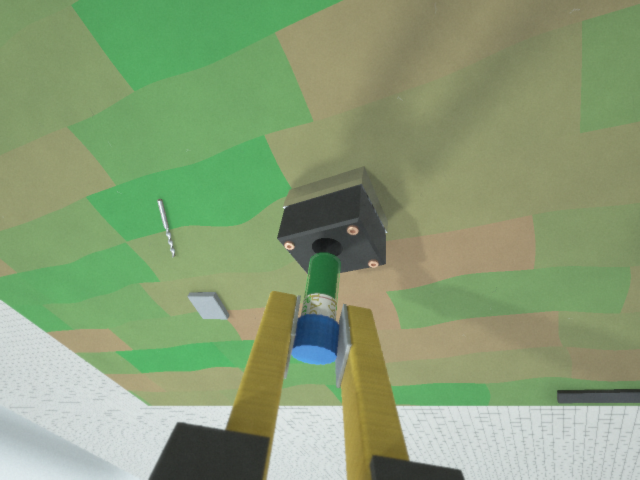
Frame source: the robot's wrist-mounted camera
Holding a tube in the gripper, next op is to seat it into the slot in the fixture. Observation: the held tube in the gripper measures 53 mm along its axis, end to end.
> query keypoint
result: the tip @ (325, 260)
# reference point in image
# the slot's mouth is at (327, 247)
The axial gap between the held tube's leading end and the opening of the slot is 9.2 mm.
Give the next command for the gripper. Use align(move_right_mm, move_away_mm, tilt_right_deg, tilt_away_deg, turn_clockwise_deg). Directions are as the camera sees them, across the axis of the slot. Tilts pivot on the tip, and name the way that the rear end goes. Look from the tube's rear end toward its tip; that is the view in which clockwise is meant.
align(0.0, 0.2, 0, 0, 0)
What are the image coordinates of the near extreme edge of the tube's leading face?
(326, 252)
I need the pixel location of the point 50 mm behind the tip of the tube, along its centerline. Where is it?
(314, 349)
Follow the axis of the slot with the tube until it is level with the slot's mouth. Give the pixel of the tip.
(327, 247)
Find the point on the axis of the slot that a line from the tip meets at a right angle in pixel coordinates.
(325, 261)
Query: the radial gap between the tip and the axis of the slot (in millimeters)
0.2 mm
